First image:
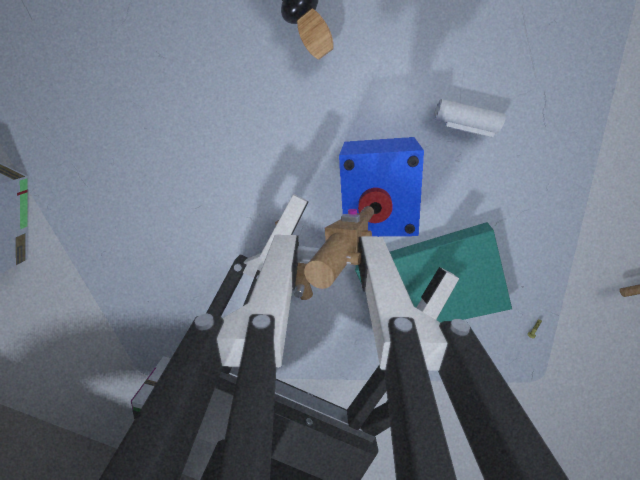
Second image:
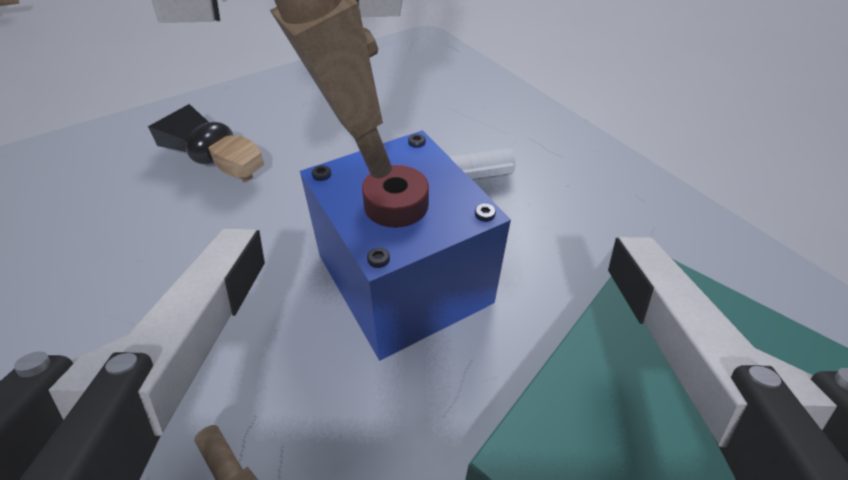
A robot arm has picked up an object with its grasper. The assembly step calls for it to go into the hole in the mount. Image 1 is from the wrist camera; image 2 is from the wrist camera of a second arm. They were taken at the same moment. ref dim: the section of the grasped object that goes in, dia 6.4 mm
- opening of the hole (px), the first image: [375, 208]
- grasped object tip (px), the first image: [368, 211]
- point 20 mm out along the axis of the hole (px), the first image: [375, 222]
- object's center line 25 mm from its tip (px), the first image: [355, 228]
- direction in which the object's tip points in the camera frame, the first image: [0.38, -0.40, 0.83]
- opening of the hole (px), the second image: [395, 185]
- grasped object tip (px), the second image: [381, 170]
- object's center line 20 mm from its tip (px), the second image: [356, 111]
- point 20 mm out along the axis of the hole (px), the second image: [392, 125]
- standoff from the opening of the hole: 6.4 mm
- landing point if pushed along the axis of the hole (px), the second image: [382, 187]
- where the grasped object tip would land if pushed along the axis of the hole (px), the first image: [368, 207]
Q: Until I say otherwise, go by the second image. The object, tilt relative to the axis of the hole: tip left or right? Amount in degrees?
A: 14° right
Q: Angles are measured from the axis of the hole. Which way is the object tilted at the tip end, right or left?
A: Right
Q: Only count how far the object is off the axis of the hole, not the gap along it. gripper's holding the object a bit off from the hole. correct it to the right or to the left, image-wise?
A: to the right
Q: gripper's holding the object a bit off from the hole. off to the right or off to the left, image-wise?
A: to the left
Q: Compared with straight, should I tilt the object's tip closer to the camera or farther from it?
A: Closer to the camera.
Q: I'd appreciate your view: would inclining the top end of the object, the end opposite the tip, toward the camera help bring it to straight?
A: No
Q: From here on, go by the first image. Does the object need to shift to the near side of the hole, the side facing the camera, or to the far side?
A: far
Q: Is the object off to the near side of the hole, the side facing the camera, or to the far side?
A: near
